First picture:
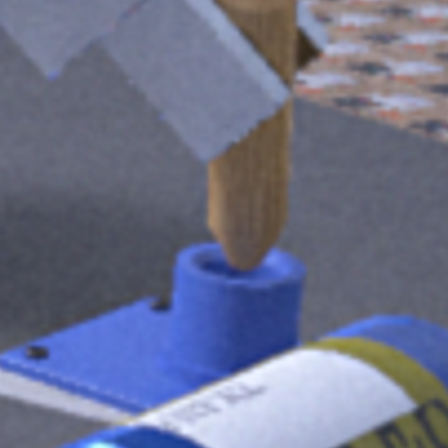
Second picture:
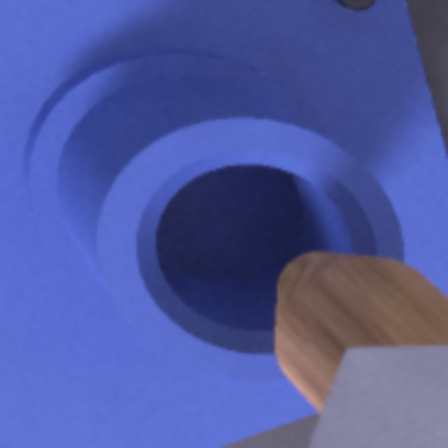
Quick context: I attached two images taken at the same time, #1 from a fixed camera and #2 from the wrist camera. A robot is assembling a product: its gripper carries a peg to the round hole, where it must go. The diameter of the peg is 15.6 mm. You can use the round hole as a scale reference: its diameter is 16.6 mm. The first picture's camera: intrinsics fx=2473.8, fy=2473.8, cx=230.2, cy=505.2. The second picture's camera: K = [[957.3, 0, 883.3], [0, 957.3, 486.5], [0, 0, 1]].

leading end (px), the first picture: [245, 260]
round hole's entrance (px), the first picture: [241, 263]
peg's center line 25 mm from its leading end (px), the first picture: [250, 147]
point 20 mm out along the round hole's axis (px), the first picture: [250, 166]
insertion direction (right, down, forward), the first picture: [-0.09, 0.91, 0.40]
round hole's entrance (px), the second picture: [266, 256]
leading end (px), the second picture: [316, 283]
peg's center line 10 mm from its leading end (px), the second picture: [367, 335]
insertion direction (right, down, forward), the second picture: [-0.68, -0.45, 0.57]
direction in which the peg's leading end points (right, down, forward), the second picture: [-0.72, -0.58, 0.39]
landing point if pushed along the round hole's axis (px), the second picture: [309, 276]
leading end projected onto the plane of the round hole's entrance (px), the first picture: [244, 270]
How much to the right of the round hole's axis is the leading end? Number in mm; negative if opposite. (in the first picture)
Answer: +0.8
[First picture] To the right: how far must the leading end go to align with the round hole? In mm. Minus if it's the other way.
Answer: -0.8
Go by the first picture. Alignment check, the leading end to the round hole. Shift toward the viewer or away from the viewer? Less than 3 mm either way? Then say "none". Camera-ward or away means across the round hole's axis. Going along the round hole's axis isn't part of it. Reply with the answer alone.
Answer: away
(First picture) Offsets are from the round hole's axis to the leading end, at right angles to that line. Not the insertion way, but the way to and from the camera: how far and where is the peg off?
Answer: 4.1 mm too close to the camera
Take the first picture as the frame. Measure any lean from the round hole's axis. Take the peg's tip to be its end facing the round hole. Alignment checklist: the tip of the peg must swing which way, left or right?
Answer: left
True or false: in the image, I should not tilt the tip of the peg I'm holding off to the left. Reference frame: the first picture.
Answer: False
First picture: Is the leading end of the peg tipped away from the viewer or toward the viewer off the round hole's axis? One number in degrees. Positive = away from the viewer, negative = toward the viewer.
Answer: +12
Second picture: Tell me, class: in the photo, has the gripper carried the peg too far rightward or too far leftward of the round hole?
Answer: It has carried it too far rightward.
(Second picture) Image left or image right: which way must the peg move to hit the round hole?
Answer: Image left
